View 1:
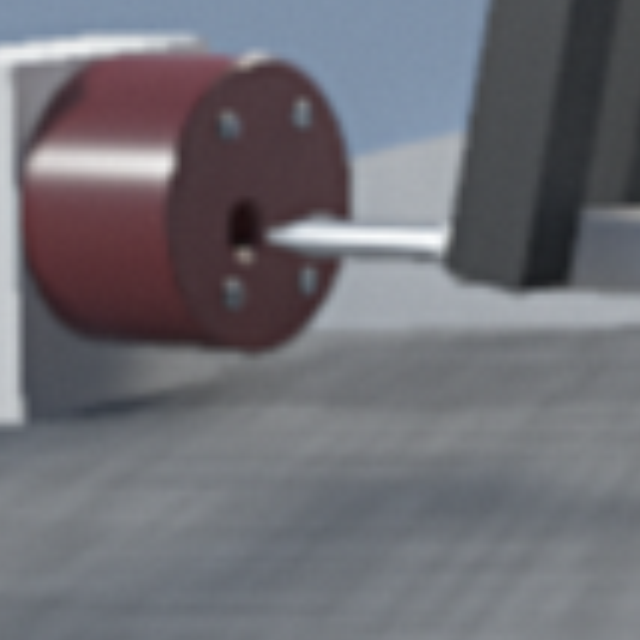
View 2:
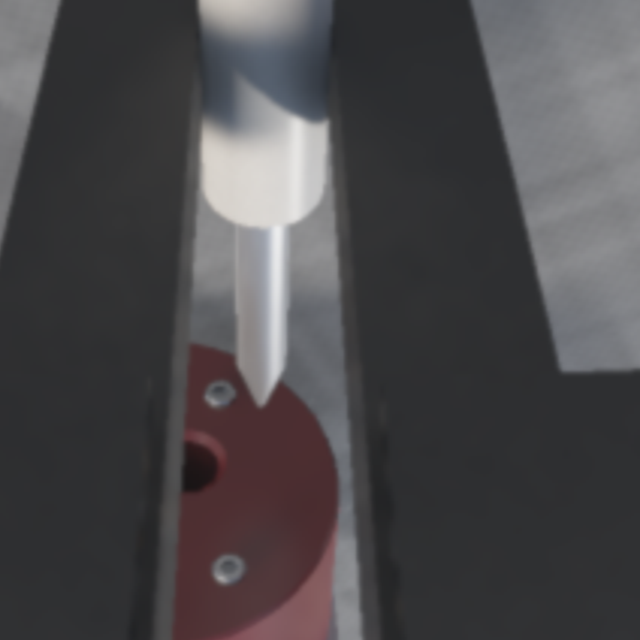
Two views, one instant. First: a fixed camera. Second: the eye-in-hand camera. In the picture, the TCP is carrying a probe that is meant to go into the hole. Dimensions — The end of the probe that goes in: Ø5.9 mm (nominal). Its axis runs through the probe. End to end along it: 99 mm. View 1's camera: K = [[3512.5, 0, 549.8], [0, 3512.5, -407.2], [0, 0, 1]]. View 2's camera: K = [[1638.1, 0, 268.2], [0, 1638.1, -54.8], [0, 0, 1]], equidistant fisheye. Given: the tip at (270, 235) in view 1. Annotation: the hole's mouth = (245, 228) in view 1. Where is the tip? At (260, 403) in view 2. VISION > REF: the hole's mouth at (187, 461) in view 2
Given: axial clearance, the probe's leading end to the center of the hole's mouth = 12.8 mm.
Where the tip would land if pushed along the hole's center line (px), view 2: (259, 461)
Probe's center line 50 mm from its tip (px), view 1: (524, 247)
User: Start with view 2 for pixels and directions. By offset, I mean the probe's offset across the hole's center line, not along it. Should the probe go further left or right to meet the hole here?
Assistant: left
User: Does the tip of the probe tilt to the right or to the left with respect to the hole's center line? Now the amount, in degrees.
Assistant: 0.0°
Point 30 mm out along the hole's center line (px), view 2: (181, 315)
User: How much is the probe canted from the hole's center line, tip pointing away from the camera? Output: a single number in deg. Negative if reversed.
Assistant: 0.0
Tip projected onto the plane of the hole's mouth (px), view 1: (209, 232)
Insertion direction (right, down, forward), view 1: [-0.82, 0.07, 0.57]
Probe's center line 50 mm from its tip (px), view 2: (264, 109)
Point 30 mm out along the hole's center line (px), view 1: (390, 234)
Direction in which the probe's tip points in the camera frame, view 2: [-0.01, 0.79, 0.61]
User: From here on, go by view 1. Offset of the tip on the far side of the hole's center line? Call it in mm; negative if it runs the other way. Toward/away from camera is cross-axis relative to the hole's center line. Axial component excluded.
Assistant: -9.2
